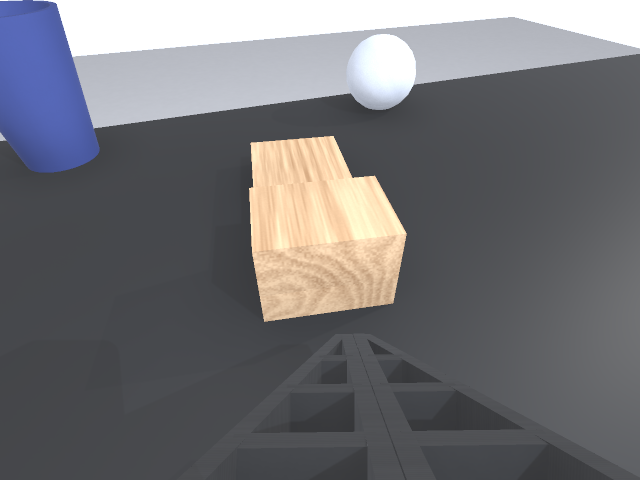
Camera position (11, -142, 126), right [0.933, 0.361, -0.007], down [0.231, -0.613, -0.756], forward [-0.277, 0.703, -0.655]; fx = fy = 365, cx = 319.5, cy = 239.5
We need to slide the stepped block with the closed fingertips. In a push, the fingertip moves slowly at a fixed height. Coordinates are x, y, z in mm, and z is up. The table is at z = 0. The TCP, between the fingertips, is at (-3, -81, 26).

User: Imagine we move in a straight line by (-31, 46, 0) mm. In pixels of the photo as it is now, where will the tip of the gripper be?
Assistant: (315, 241)

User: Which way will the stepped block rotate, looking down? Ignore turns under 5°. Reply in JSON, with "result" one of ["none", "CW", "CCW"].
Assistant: {"result": "none"}

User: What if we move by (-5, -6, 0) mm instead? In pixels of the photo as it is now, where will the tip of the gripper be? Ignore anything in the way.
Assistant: (330, 368)

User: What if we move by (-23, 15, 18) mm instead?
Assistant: (301, 263)

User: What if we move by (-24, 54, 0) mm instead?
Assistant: (337, 234)

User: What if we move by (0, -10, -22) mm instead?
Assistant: (339, 419)

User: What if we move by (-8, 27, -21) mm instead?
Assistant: (350, 322)

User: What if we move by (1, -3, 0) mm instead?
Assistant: (352, 365)

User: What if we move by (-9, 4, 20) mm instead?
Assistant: (331, 297)
